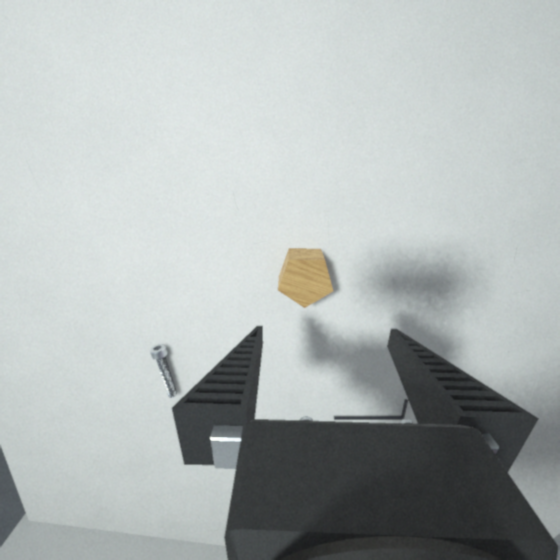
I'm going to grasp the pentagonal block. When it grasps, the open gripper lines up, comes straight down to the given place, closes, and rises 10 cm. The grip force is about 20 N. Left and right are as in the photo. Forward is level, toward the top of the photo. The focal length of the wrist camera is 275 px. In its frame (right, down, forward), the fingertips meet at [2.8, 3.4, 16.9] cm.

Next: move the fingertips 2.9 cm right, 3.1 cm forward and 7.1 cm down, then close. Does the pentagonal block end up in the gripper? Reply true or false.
false

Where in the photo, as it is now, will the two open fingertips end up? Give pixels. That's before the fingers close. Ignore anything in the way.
[305, 250] and [401, 252]

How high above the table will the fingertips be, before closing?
1.9 cm
